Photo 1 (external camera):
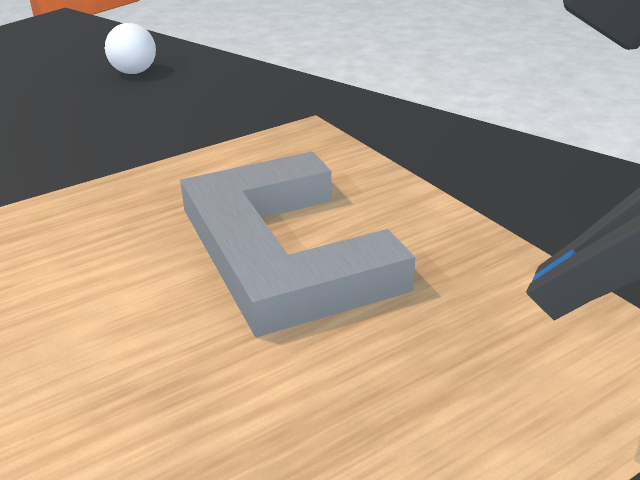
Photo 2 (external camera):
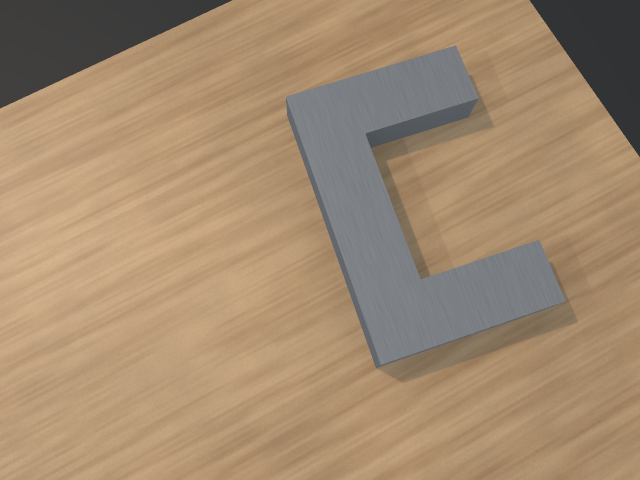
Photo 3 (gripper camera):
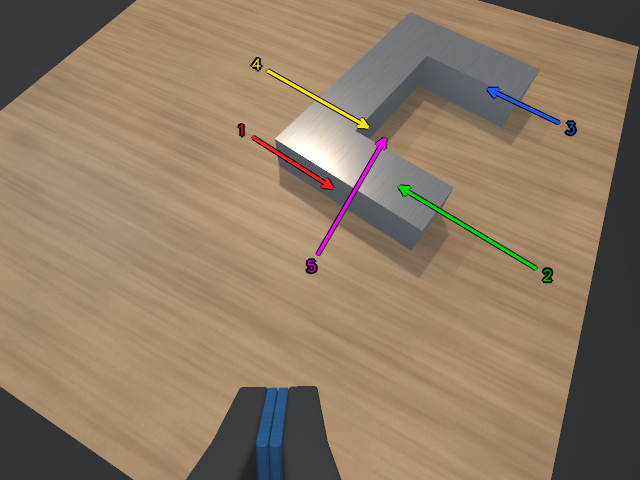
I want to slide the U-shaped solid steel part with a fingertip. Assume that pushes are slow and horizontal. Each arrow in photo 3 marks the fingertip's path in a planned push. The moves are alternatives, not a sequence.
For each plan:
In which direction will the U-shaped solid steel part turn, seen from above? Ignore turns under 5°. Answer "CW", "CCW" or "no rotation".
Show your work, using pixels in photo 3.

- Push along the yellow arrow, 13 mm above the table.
Center of mass: [398, 110]
Path: [268, 71] to [367, 126]
Looking along the push, its line passes 23 mm right of the center of mass.
Pushing on the right turns it counterclockwise.
Answer: CCW

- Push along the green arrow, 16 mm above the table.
Center of mass: [398, 110]
Path: [535, 268] to [400, 187]
Looking along the push, its line passes 48 mm left of the center of mass.
Pushing on the left turns it clockwise.
Answer: CW
